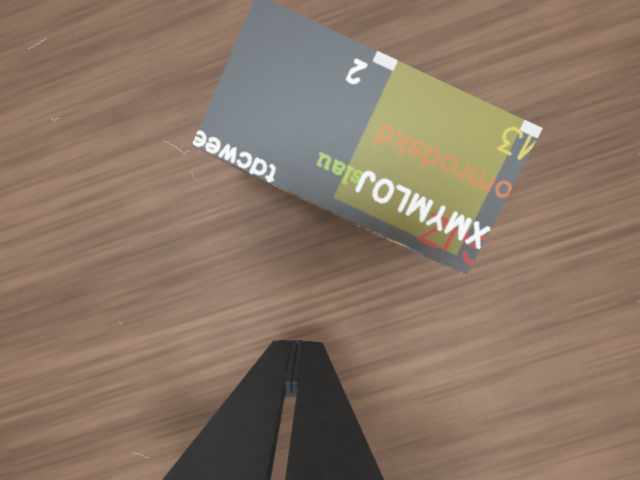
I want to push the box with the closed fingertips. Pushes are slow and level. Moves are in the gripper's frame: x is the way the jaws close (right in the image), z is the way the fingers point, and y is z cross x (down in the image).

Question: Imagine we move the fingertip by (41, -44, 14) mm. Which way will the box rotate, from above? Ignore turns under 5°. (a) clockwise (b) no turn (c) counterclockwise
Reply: c

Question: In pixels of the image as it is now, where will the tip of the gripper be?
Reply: (428, 213)
